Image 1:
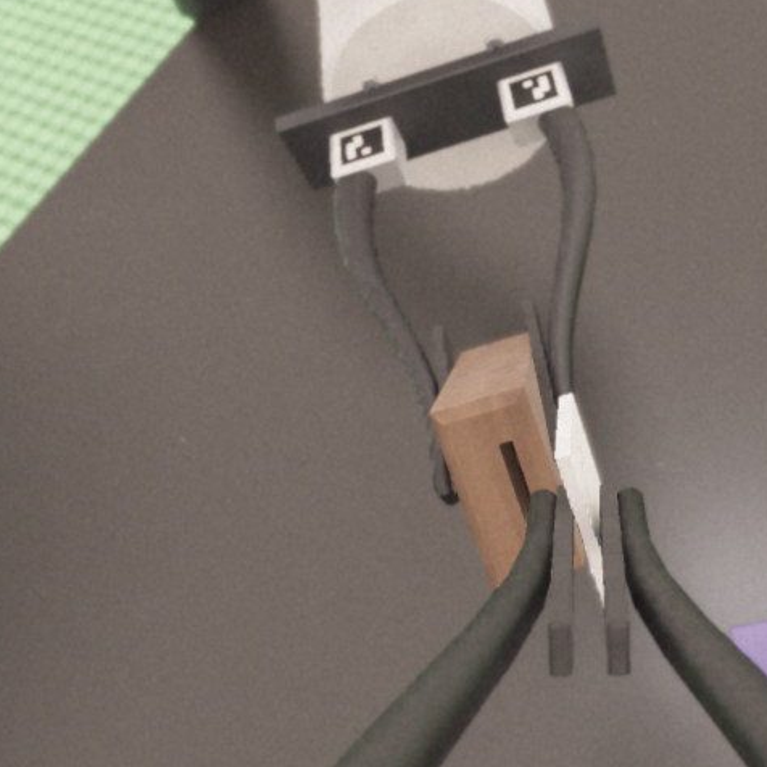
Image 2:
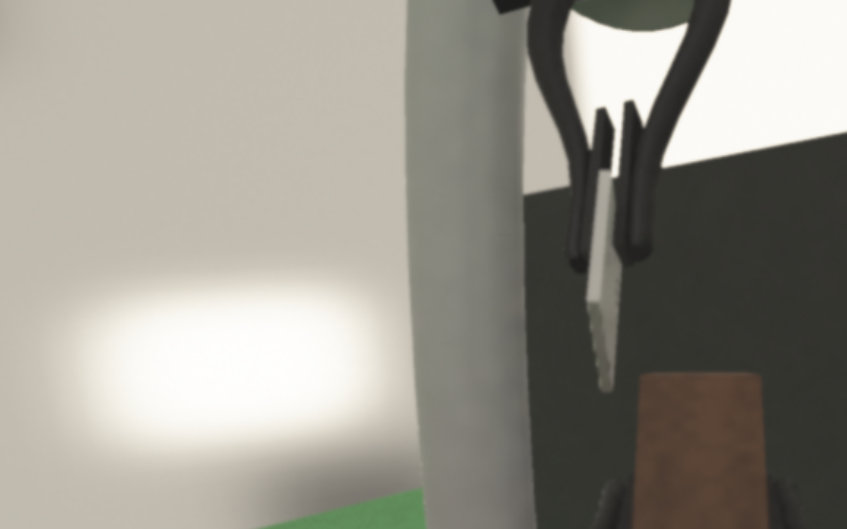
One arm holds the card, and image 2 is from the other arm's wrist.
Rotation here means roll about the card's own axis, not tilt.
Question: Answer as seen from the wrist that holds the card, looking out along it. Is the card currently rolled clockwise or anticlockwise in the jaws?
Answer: anticlockwise
